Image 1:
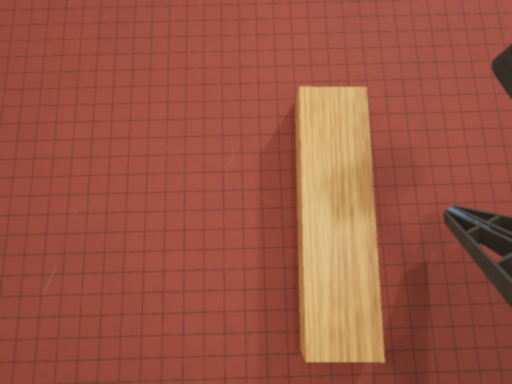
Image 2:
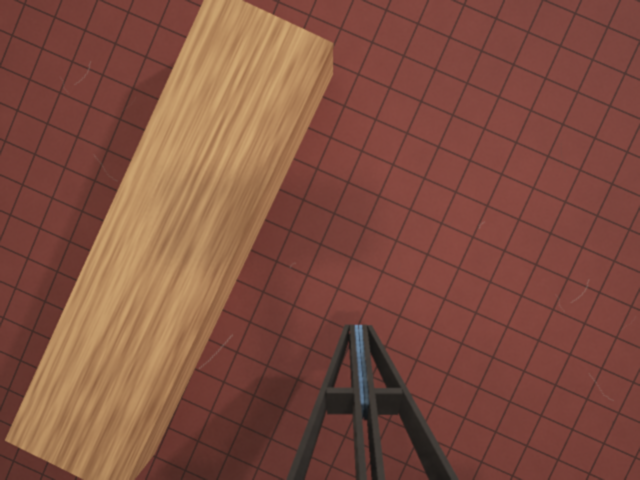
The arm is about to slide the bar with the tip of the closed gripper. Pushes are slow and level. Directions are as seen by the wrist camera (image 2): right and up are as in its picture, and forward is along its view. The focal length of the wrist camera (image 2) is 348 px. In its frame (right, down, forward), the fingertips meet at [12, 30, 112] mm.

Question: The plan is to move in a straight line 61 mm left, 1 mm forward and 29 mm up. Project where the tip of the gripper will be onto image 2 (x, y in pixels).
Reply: [167, 244]

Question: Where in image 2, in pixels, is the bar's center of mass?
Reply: [179, 245]

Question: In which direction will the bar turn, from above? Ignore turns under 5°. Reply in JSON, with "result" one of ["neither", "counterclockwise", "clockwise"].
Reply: {"result": "neither"}

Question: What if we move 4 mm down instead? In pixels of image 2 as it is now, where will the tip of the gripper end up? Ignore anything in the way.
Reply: [357, 347]
